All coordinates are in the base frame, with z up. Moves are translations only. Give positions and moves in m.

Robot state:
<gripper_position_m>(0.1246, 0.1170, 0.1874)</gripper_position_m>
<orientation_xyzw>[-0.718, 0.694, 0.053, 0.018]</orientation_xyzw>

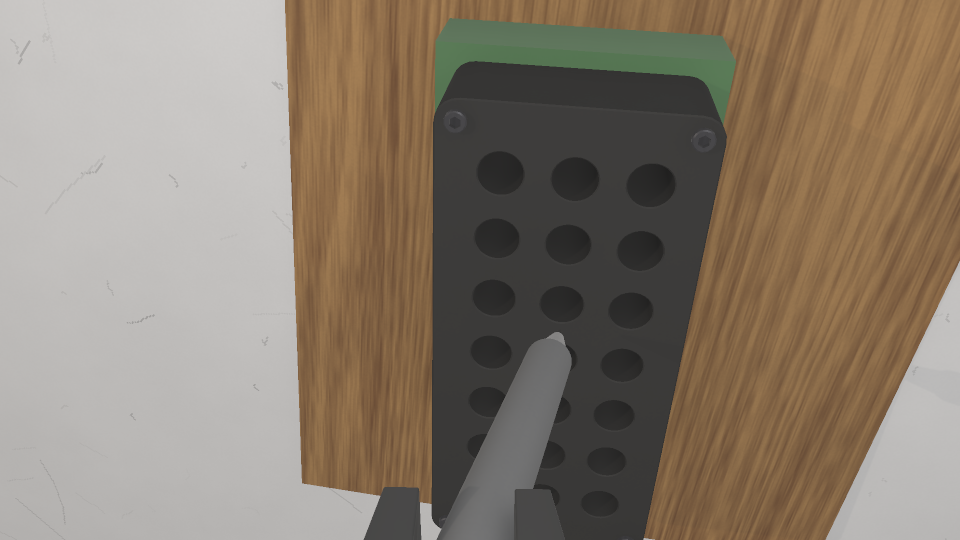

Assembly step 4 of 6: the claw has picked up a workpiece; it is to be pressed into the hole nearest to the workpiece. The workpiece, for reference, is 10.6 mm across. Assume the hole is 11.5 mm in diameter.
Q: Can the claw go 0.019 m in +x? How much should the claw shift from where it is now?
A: (0.0190, 0.0000, 0.0000)
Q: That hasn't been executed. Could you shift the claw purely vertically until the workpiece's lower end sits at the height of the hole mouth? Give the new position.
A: (0.1246, 0.1170, 0.1763)
